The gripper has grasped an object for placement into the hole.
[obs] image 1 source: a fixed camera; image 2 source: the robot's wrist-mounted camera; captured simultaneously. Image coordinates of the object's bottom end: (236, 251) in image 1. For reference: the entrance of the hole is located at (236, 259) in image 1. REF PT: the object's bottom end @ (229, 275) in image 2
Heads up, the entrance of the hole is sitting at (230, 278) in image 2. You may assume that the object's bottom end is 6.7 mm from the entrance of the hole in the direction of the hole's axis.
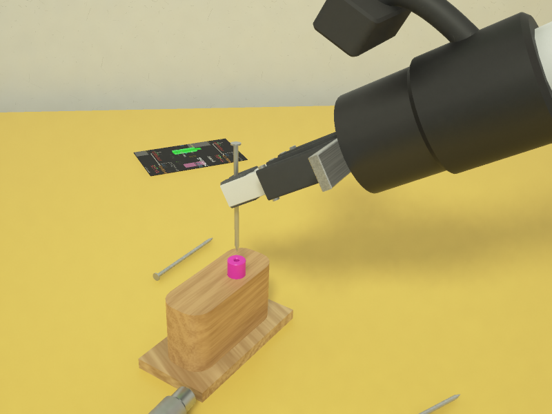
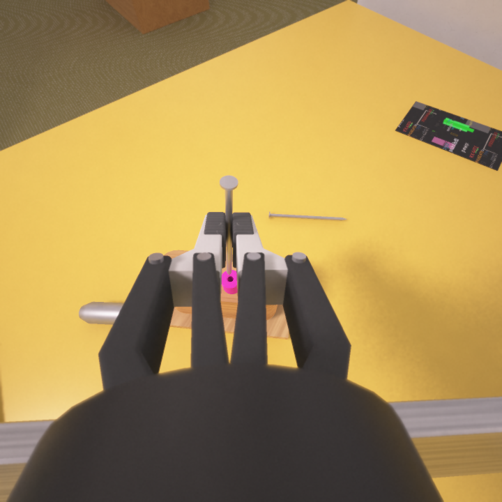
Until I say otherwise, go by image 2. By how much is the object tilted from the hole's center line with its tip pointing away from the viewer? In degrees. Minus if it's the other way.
-2.8
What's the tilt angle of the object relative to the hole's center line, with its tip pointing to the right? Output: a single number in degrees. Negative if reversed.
-7.2
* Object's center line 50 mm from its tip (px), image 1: (236, 180)
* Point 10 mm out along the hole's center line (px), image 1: (236, 247)
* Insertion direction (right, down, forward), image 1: [-0.04, 0.88, 0.48]
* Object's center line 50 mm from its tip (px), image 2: (229, 223)
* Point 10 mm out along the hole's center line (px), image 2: (228, 272)
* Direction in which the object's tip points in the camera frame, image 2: [-0.07, 0.53, 0.85]
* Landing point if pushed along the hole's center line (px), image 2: (230, 279)
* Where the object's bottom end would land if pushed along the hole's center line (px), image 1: (236, 259)
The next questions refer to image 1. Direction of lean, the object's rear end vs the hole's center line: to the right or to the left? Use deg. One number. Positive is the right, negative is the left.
-1.1
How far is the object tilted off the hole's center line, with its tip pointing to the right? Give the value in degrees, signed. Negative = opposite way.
1.1
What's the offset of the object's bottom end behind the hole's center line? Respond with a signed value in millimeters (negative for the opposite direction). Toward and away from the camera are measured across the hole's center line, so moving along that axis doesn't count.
-0.1
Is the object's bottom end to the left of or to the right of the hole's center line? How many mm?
Right, 0.2 mm
